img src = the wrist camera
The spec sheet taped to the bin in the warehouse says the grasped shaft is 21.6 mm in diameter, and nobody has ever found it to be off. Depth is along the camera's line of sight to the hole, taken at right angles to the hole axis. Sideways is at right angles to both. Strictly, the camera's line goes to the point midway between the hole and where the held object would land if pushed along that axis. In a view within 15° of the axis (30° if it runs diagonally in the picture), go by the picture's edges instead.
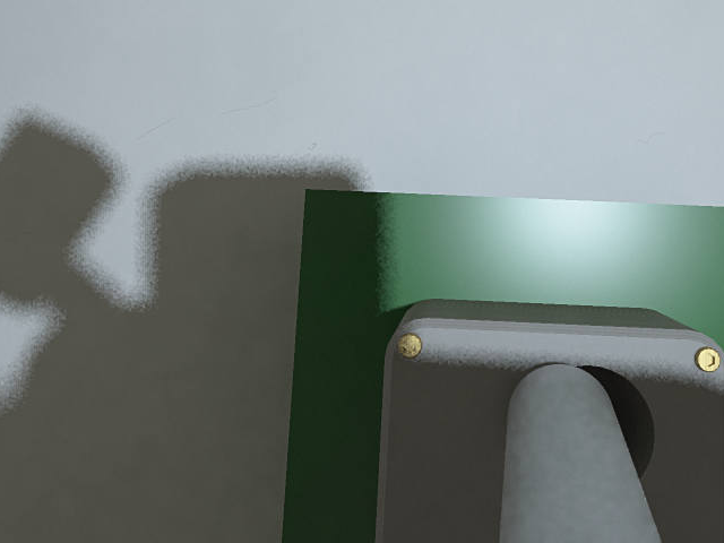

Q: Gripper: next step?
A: Tilt the grasped shaft's rear end 6° right, pivoting on its tip. Shift the grasped shaft 4 mm right and 7 mm away from the camera. Then push it straight in.
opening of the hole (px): (588, 433)
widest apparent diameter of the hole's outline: 138 px
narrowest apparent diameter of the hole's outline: 130 px
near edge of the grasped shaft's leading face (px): (537, 374)
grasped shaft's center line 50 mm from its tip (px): (576, 531)
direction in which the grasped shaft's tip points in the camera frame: [0.10, 0.07, 0.99]
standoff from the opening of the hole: 3 mm
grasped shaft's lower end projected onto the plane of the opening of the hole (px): (558, 412)
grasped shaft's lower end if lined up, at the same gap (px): (591, 436)
